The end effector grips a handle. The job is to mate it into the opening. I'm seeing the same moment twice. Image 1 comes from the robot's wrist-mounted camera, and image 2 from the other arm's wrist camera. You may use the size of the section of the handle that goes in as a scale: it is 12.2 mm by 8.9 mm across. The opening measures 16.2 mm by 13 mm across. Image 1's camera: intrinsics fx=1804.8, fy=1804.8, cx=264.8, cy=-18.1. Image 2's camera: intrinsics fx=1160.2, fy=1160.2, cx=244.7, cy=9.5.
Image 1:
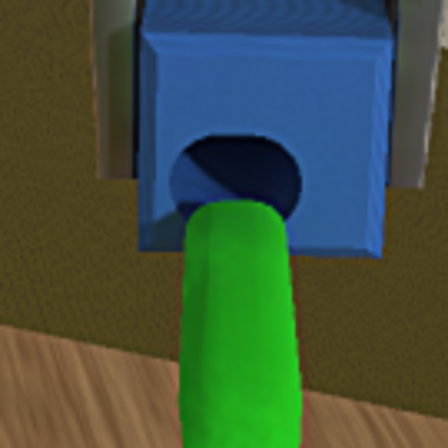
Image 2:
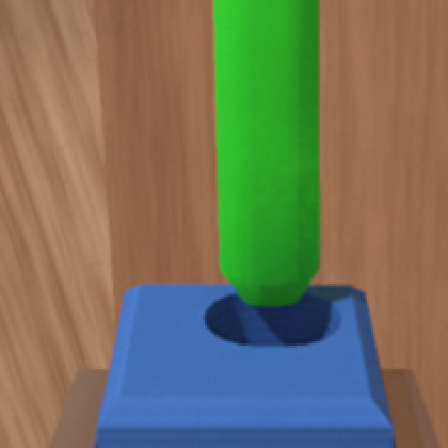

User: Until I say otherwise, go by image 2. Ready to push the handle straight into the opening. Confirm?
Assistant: Not yet. Shift the handle 4.9 mm to the near side. Then guide it straight in.
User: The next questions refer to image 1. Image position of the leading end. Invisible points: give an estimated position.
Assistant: [235, 222]
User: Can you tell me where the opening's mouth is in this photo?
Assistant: [235, 184]
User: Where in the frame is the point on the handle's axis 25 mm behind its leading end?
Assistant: [237, 312]
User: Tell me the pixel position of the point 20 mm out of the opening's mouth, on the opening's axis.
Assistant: [234, 249]
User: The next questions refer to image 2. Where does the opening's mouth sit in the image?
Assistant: [272, 317]
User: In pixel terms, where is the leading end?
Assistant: [270, 295]
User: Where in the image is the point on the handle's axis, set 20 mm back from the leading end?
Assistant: [268, 140]
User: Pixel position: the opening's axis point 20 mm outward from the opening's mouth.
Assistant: [273, 158]
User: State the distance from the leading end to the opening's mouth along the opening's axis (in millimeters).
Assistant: 0.2
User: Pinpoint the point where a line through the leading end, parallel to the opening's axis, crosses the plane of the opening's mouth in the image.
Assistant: [270, 296]
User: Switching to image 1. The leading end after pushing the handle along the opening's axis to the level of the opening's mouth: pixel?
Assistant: [235, 222]
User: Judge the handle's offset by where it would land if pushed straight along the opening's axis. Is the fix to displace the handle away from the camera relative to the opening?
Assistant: No
